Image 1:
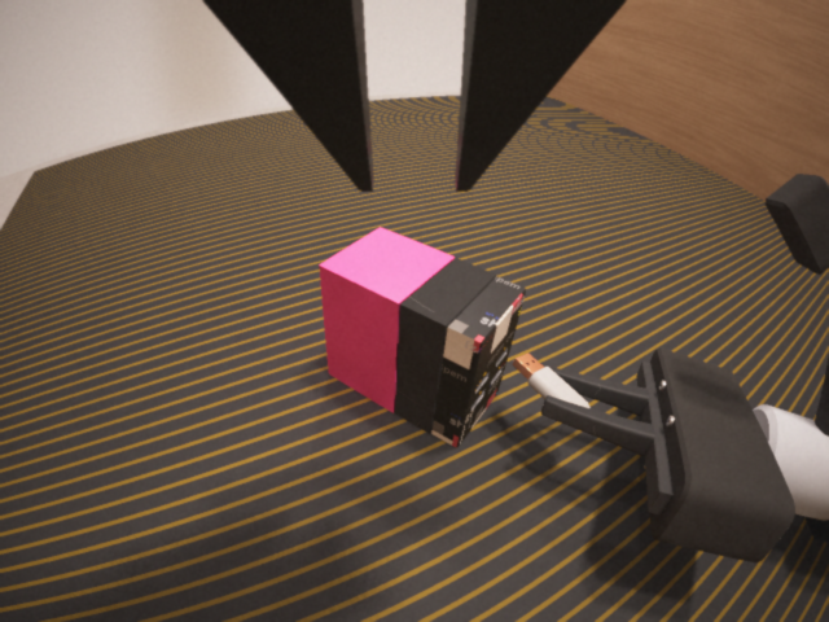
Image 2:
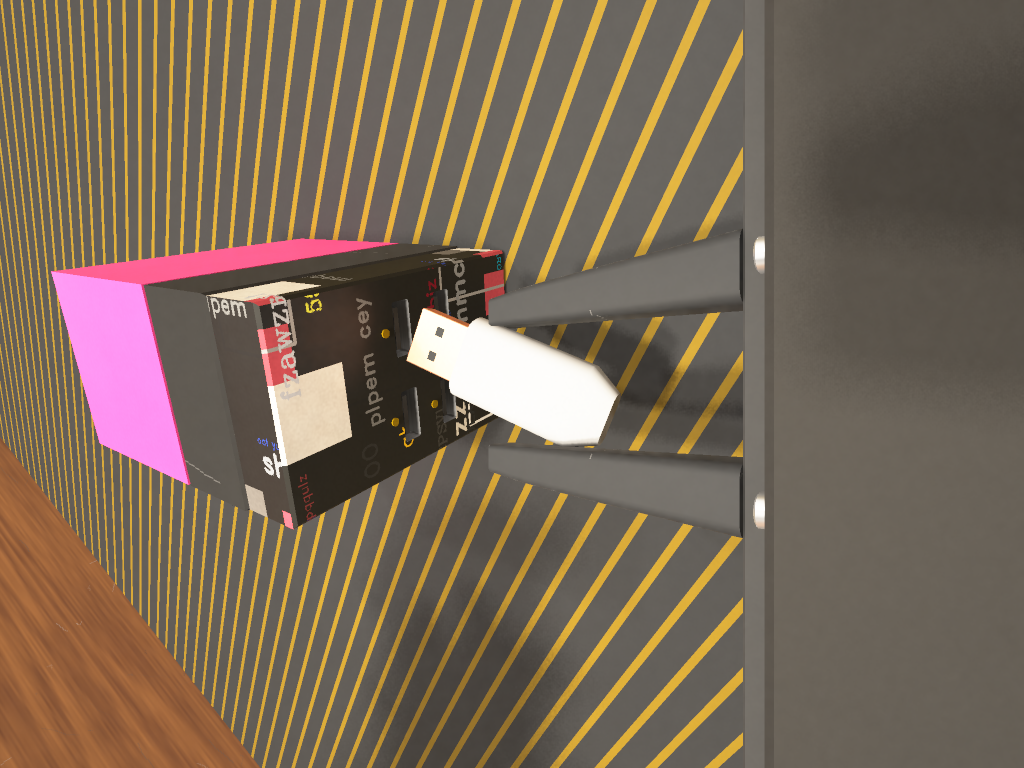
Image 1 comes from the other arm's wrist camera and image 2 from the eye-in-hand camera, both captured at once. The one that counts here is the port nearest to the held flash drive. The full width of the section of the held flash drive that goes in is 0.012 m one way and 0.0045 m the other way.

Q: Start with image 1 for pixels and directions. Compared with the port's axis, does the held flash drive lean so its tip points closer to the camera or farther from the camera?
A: Farther
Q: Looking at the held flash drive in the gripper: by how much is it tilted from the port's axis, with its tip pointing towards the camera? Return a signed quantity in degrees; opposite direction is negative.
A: -7.7
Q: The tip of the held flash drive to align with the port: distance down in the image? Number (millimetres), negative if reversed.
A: 3.0
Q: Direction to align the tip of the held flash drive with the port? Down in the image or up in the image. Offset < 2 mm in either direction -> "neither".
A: Down
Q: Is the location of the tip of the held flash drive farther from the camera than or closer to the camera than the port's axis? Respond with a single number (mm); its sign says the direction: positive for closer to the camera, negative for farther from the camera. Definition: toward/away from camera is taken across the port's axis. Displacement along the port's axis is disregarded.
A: 2.3
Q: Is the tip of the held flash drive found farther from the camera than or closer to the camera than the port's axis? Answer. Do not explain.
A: Closer
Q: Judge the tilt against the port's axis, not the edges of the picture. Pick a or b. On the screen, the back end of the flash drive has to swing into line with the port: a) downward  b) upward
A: b
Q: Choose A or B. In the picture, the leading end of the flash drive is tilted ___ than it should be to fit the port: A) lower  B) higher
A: B
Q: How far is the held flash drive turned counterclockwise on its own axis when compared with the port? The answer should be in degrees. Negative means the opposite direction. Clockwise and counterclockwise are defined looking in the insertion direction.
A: -17.0
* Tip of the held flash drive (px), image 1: x=520, y=358
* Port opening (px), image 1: x=502, y=356
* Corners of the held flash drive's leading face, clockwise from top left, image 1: x=515, y=357, x=528, y=352, x=524, y=359, x=511, y=364
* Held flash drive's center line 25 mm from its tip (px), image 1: x=557, y=392
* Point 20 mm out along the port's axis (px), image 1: x=537, y=374
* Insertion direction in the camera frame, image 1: [-0.82, -0.40, 0.40]
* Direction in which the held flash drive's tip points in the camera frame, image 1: [-0.62, -0.60, 0.50]
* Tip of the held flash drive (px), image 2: x=419, y=334
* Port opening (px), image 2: x=402, y=328
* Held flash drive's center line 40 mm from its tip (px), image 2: x=586, y=409
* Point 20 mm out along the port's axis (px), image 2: x=471, y=338
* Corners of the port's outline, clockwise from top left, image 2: x=391, y=302, x=407, y=298, x=413, y=352, x=397, y=357
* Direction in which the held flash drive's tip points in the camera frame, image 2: [-0.85, -0.39, 0.36]
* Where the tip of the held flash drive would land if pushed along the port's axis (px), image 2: x=390, y=329
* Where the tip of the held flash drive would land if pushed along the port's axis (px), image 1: x=504, y=350
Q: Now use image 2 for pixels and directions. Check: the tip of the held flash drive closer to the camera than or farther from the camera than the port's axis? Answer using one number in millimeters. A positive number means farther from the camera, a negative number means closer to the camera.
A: -3.7
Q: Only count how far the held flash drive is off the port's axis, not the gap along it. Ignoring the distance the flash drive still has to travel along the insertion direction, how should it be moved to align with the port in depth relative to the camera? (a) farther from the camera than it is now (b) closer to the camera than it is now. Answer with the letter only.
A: a
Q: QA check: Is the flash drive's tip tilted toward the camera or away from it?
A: The tip is tilted 11.4° toward the camera.
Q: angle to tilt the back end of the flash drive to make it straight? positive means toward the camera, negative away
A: +11.4°
